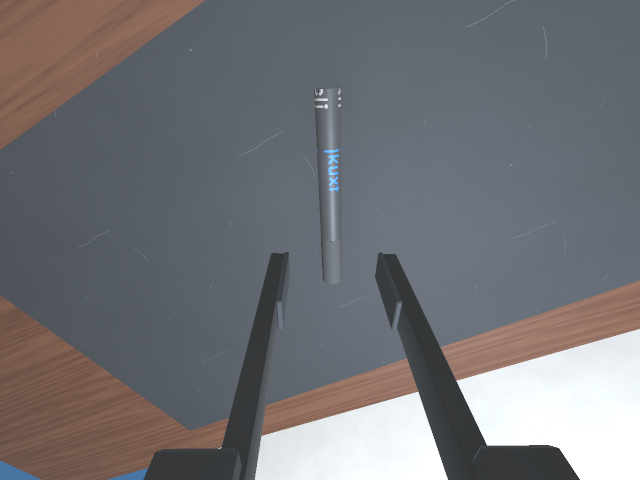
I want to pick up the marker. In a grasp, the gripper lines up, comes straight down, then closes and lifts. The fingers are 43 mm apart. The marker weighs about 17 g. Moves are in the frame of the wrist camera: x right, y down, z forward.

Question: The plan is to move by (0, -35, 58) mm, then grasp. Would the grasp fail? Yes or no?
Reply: Yes

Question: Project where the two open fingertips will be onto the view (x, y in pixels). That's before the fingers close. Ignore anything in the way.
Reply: (299, 207) and (360, 207)
